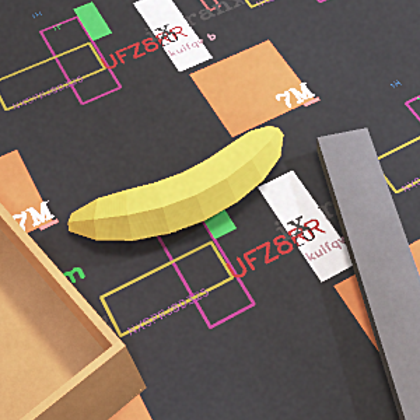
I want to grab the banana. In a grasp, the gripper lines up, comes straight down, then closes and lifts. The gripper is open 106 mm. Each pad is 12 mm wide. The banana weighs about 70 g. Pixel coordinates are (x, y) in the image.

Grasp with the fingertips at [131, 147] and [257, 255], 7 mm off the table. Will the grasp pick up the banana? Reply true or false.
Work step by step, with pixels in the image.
Way in: clear.
The fingers overlap it by 21 mm from their tips.
Width at the pads: 37 mm
Once gripped, the pads press on it about 10° from head-on.
Weight: about 70 g
Center of mass: [188, 191], 5 mm horizontally from the middle of where it's gripped
The pads can hold that.
Answer: true
